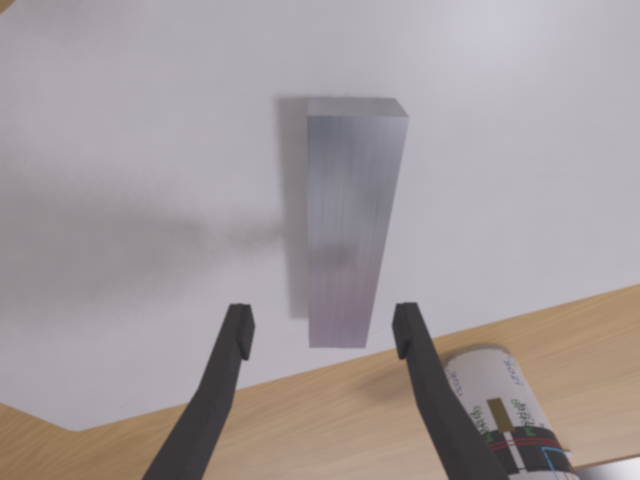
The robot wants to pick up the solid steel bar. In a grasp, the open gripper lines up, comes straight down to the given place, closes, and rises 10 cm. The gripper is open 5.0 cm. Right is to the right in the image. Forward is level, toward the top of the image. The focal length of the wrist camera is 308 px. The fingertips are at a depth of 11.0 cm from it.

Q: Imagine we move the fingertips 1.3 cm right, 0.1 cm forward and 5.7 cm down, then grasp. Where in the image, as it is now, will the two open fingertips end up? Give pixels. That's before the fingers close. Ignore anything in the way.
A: (298, 222) and (398, 221)

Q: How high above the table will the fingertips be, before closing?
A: 0.4 cm

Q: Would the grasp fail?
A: No.
